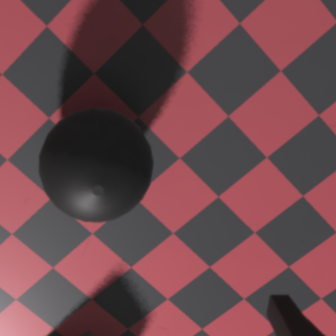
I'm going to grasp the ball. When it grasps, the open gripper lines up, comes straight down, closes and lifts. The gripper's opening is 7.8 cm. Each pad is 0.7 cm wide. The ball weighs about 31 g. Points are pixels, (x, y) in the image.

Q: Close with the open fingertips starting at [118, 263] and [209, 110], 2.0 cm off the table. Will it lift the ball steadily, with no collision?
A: No.
